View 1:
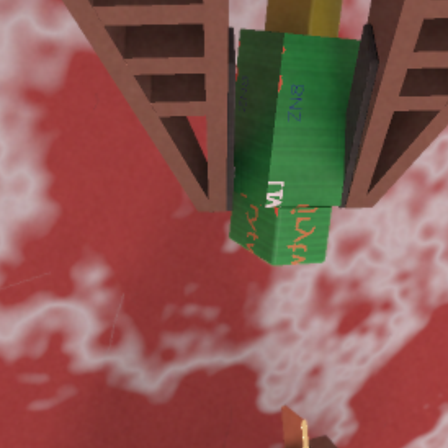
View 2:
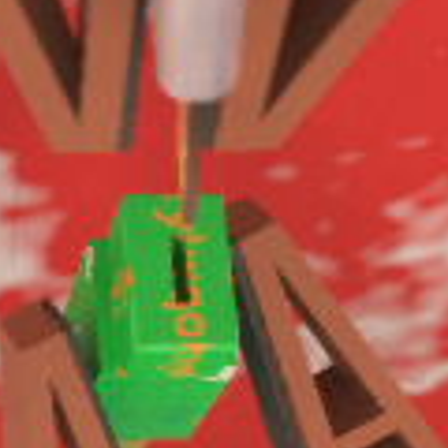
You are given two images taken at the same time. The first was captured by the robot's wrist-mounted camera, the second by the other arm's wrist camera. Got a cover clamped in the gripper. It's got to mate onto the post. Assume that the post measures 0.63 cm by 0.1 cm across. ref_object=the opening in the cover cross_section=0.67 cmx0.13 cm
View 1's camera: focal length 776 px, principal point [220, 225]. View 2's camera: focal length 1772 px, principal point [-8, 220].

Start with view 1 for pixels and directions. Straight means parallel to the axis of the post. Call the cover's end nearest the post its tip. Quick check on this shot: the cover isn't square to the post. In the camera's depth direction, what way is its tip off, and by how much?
Toward the camera, 2°

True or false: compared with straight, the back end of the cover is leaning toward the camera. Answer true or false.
false

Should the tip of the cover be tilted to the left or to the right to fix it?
The tip should be tilted to the right.

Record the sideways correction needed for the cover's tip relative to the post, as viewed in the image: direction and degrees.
Right, 11°

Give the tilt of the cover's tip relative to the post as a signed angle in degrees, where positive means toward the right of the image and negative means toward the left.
-11°

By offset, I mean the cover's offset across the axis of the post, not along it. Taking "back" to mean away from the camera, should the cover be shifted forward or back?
forward

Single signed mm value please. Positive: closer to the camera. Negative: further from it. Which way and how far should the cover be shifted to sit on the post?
2

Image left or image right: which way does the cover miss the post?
Image left
